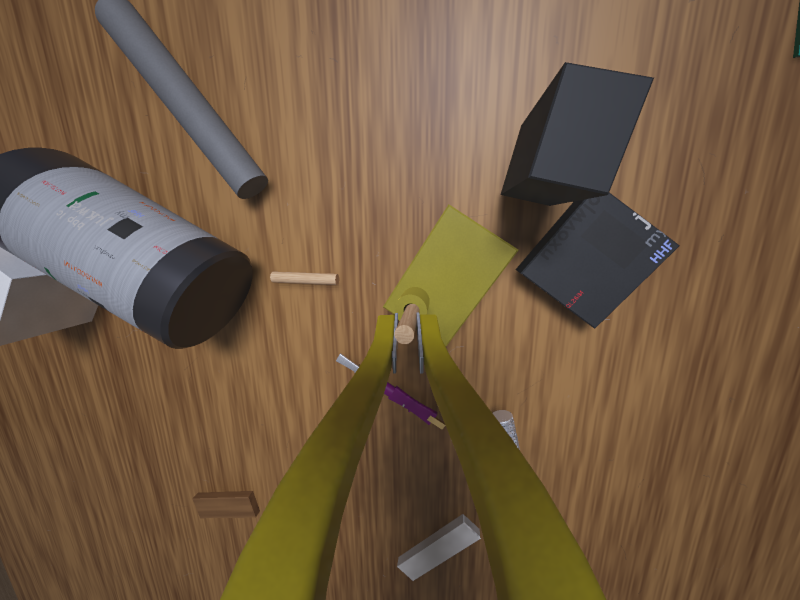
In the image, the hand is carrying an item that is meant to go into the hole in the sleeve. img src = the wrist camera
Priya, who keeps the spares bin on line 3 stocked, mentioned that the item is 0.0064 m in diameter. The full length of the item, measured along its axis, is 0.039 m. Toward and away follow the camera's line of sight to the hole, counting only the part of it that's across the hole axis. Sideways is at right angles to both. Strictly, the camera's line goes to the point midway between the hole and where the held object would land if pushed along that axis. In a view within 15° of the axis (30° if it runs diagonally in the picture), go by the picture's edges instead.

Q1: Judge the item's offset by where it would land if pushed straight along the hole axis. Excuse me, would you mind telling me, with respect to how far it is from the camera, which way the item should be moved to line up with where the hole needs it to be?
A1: Farther from the camera
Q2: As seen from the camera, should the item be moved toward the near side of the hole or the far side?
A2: far
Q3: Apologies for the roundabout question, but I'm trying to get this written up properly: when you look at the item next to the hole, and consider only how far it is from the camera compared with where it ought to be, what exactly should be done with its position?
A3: Move it farther from the camera
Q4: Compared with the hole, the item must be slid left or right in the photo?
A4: Left
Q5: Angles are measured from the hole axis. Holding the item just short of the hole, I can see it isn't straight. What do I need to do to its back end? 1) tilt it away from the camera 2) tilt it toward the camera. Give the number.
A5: 1
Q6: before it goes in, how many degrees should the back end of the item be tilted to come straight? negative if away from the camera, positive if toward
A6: -5°
